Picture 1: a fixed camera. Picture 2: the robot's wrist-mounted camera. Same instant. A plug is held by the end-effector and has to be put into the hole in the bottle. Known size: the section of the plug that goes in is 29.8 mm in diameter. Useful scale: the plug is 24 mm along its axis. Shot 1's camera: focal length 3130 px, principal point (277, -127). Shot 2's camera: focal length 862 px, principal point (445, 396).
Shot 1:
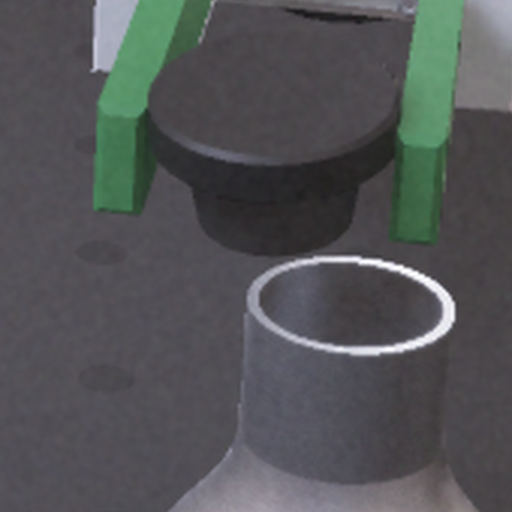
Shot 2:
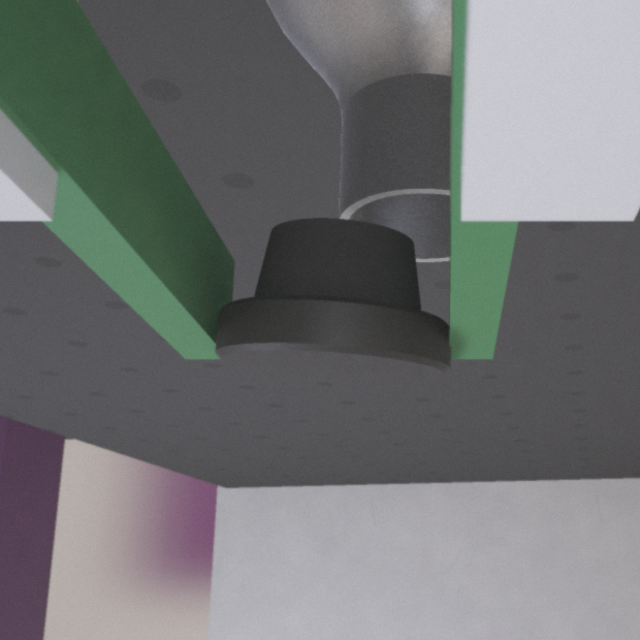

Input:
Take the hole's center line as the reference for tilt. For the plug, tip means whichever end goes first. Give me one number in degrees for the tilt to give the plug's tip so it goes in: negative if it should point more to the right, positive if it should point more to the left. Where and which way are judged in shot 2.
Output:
+2.5°
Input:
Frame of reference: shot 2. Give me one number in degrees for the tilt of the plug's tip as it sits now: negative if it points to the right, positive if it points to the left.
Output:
-2.5°
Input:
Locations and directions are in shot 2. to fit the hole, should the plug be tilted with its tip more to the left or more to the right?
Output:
left
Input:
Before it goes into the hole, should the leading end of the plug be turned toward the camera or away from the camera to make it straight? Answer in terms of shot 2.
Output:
away
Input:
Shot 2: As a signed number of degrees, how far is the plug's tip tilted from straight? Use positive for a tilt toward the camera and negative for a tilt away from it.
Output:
+8.2°
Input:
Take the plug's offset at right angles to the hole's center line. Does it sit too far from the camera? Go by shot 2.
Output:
No.
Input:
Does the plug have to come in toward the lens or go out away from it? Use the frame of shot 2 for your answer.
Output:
out
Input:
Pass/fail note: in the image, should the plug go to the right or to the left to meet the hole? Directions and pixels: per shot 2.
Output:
To the right
